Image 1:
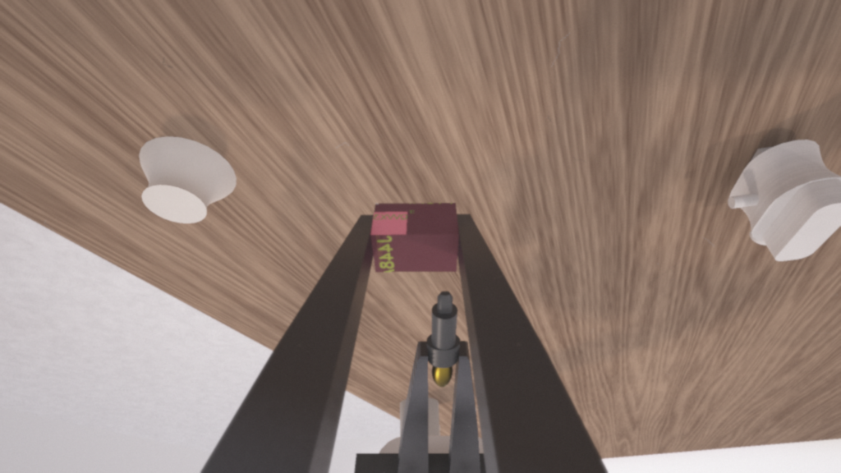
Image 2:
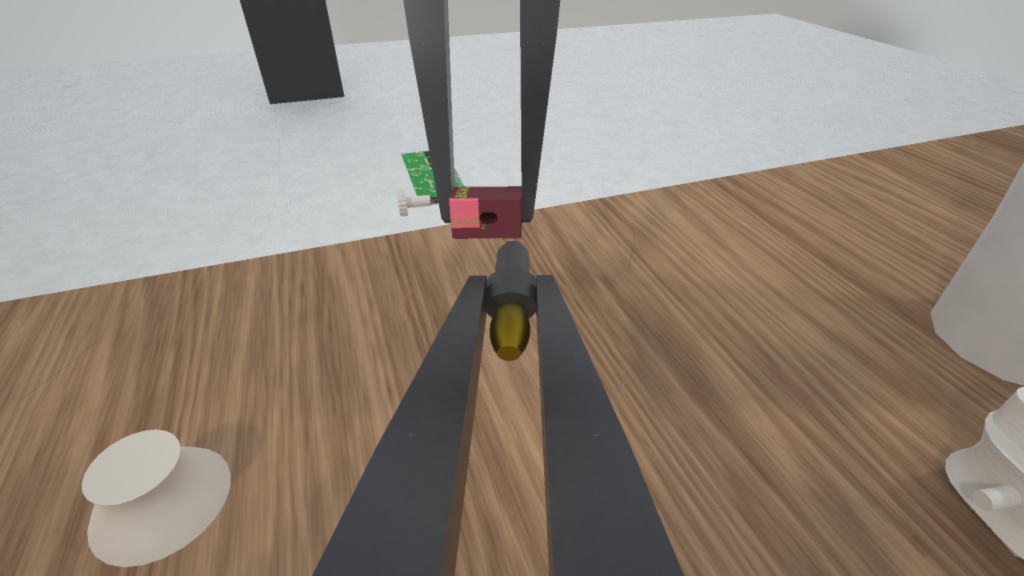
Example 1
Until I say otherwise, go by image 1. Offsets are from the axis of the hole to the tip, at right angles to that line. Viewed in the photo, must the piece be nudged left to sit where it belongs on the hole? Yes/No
Yes

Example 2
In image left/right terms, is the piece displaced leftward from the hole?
No

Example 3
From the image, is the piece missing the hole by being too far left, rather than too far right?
No

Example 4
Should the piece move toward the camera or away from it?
toward

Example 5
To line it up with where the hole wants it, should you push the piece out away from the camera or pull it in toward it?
Pull in
